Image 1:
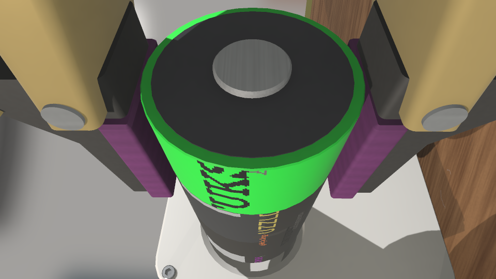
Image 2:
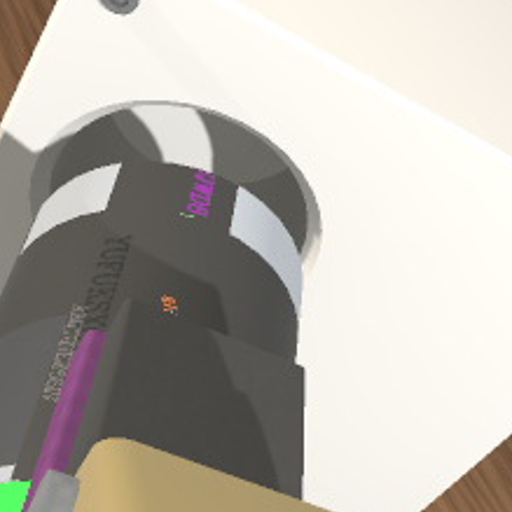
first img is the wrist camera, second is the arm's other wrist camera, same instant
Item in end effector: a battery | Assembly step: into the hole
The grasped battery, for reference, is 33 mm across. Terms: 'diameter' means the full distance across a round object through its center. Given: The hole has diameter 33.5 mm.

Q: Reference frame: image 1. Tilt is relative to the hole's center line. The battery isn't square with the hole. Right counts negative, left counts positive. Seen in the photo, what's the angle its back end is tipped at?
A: 4°

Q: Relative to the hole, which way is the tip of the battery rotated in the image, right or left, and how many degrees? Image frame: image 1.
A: Right, 4 degrees

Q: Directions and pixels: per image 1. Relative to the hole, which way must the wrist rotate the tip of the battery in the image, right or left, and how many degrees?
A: Left, 4 degrees

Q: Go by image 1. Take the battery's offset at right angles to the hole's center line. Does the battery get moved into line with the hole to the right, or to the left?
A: right
